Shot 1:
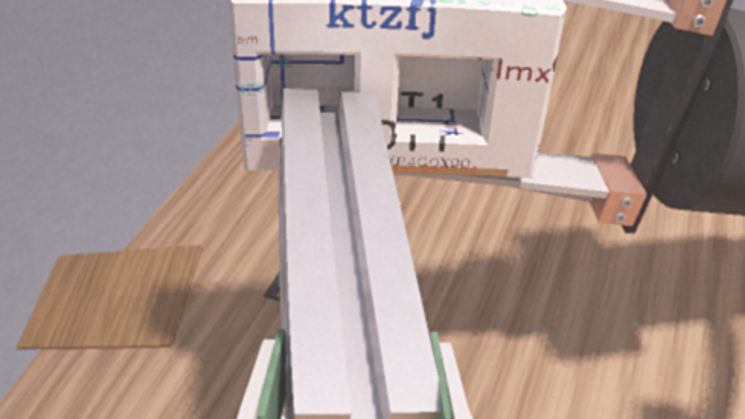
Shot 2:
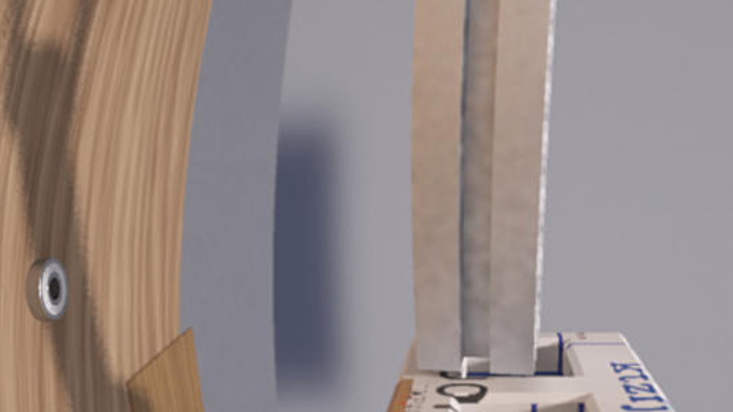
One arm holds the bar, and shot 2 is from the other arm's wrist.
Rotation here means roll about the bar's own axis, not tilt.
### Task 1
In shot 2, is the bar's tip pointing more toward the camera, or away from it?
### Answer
away
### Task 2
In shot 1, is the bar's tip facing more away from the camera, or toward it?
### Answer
away
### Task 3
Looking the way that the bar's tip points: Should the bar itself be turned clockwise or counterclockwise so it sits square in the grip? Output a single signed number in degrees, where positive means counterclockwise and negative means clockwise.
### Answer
7
